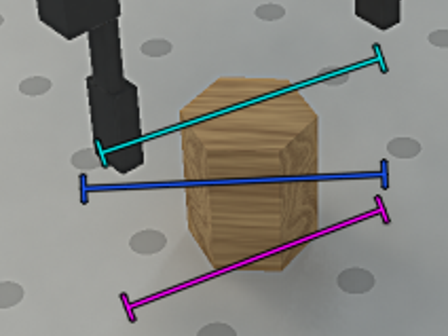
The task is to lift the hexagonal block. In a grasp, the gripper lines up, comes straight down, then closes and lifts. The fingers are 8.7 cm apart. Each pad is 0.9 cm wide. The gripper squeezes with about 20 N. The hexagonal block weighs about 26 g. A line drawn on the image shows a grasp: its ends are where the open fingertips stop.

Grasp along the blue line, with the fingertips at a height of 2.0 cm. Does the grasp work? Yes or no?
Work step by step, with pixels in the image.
Open fingertips: (83, 188) and (384, 174)
Way in: clear.
The fingers overlap it by 2.5 cm from their tips.
Width at the pads: 3.7 cm
Once gripped, the pads press on it head-on.
Weight: about 26 g
Center of mass: (250, 174), 0.1 cm horizontally from the middle of where it's gripped
The pads can hold that.
Answer: Yes
